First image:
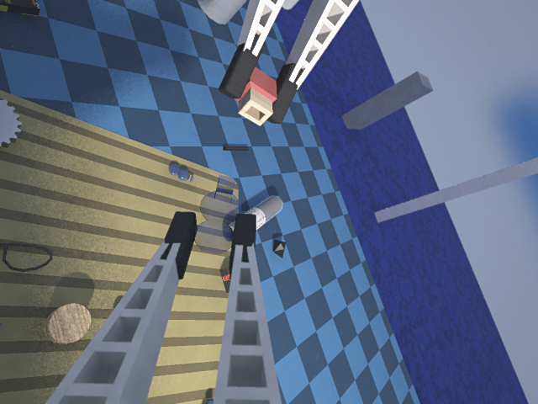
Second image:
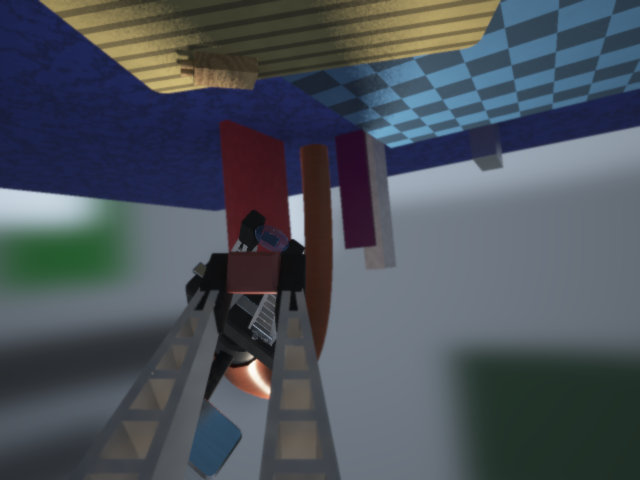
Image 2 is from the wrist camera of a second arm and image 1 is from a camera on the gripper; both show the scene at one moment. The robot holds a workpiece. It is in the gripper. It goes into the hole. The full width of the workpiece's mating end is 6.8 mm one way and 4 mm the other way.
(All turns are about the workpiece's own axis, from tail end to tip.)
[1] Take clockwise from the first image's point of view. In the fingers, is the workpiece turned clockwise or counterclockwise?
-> Clockwise
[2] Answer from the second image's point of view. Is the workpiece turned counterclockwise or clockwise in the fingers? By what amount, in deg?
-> Counterclockwise, 7°
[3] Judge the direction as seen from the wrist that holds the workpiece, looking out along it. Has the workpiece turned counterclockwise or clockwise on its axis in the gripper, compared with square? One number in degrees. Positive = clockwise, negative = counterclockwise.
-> 7
